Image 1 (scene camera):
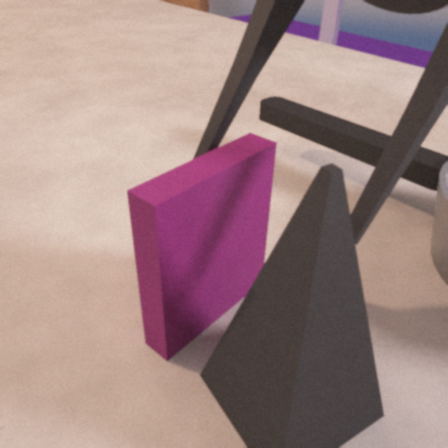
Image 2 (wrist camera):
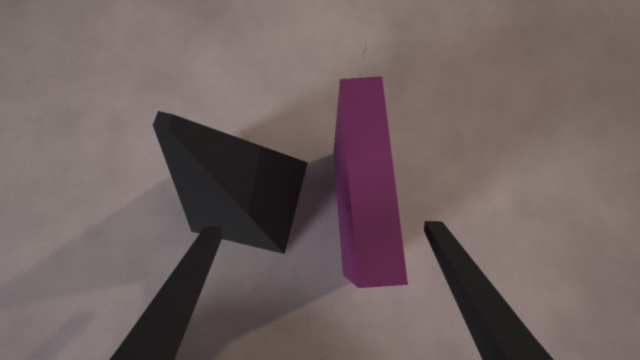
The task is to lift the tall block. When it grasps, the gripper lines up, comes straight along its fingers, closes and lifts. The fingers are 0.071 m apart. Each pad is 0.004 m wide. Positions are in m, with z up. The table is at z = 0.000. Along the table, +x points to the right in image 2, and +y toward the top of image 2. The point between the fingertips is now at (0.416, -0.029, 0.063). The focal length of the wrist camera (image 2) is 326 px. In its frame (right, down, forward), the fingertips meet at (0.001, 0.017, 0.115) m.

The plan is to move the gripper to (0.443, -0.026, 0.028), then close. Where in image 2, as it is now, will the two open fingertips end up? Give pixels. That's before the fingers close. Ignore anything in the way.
(304, 230) and (459, 226)

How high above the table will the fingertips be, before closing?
0.028 m

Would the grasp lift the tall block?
Yes.
